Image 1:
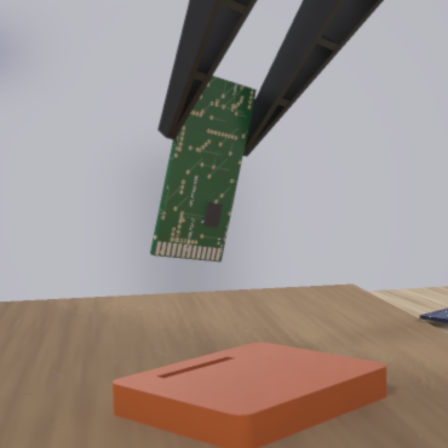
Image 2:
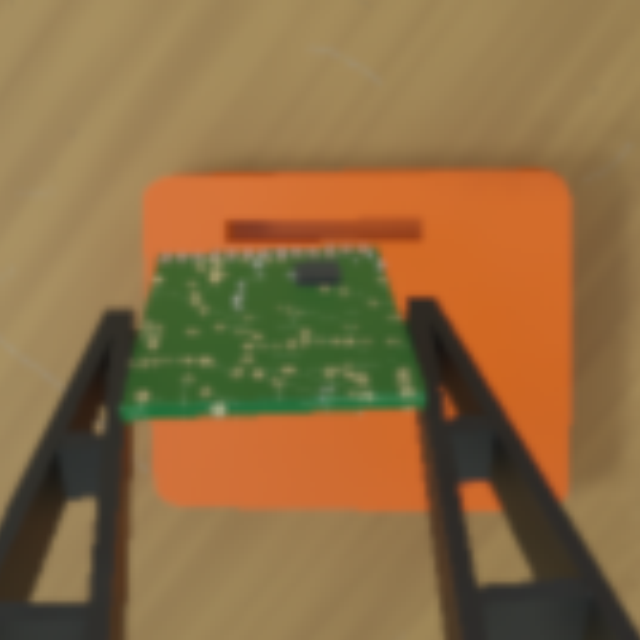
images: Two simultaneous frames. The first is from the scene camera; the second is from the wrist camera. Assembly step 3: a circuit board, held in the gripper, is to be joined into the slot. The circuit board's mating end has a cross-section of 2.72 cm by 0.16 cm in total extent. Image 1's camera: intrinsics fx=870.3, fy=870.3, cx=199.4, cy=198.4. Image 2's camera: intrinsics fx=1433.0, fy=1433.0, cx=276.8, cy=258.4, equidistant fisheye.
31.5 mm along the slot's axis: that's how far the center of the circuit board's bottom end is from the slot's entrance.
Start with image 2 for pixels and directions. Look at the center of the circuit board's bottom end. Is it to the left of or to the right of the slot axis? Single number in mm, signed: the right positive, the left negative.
-2

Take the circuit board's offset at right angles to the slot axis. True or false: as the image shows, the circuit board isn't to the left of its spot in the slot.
False

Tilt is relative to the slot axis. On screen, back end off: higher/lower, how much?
Lower, 8°

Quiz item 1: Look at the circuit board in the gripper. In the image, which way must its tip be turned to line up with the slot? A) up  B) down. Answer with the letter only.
B

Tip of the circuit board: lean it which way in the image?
Right

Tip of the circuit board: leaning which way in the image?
Left

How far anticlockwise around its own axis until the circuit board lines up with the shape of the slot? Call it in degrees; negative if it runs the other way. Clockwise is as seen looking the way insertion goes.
0

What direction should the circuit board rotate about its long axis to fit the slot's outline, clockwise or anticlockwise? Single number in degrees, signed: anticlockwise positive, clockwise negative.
0

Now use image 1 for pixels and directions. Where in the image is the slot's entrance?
(197, 366)

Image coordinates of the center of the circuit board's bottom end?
(186, 258)

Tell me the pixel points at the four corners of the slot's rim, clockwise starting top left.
(155, 376), (227, 356), (235, 358), (163, 378)

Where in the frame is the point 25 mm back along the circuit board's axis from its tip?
(204, 171)

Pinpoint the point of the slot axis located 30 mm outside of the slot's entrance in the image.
(193, 262)

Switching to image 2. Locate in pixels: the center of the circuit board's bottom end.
(267, 255)

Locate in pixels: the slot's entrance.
(322, 230)

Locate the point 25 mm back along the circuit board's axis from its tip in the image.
(270, 317)

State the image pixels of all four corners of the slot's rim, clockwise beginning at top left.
(223, 220), (422, 217), (422, 241), (224, 243)

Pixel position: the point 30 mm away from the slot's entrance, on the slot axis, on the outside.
(289, 255)

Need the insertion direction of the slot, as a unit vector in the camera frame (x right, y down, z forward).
[0.17, -0.12, 0.98]

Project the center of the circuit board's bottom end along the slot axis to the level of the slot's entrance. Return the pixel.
(305, 229)

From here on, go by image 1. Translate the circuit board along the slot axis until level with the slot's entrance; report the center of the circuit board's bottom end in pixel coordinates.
(190, 368)

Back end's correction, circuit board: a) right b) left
b

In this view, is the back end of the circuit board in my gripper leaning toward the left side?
No
